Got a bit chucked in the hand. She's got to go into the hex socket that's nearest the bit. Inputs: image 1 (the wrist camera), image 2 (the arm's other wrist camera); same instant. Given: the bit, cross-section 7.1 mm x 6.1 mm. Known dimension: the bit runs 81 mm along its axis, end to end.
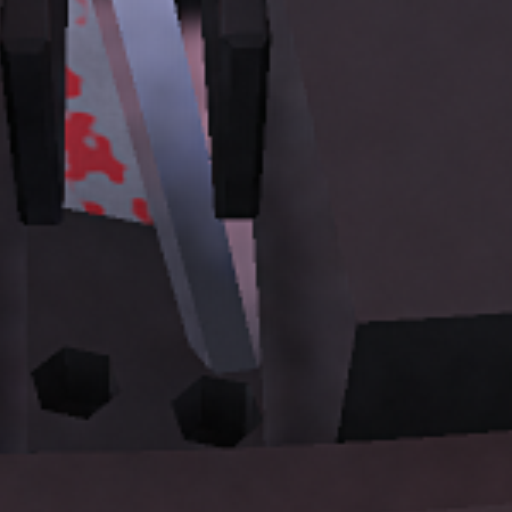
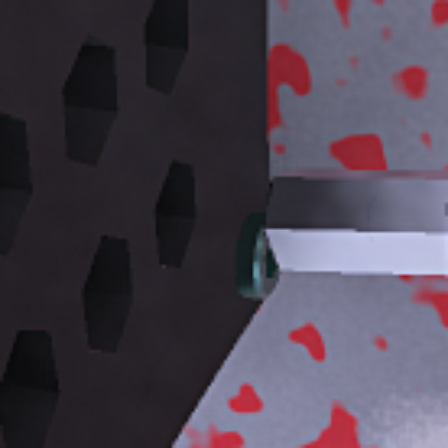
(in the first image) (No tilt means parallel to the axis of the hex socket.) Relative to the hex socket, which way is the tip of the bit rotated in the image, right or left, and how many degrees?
Right, 10 degrees
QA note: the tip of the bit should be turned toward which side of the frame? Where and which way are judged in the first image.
Left
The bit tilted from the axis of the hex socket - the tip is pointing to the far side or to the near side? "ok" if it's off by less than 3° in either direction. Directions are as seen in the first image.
far side
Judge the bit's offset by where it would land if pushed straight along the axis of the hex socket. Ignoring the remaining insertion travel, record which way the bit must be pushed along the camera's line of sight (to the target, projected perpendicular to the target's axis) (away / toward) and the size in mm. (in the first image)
Toward, 2.4 mm
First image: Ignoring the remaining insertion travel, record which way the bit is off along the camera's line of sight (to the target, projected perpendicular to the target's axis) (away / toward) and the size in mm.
Away, 2.4 mm
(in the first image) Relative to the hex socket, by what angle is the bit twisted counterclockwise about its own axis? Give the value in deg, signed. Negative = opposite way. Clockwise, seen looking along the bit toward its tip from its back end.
16
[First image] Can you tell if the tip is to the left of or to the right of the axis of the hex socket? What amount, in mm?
1.0 mm right
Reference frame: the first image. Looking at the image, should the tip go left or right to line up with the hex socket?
left
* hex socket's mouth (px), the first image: (216, 411)
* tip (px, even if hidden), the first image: (233, 342)
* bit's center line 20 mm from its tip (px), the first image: (197, 193)
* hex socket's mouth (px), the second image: (176, 214)
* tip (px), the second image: (282, 218)
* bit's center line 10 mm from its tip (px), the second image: (418, 221)
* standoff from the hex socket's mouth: 6.9 mm
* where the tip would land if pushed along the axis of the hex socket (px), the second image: (190, 206)
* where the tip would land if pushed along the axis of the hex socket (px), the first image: (230, 389)
